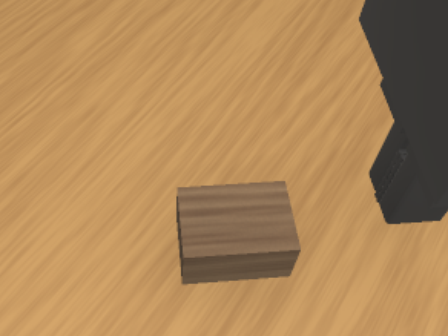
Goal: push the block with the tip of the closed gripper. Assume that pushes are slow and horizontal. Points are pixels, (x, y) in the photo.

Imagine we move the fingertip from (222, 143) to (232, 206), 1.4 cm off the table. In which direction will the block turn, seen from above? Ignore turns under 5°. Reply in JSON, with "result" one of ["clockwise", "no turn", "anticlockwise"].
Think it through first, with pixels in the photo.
In the photo, it goes mostly down.
The center of mass is at (233, 232). Projected to the push's height, it's at (235, 225).
The push's line passes through the center of mass.
Pushing down, through the center of mass, slides it with almost no turn.
Answer: {"result": "no turn"}
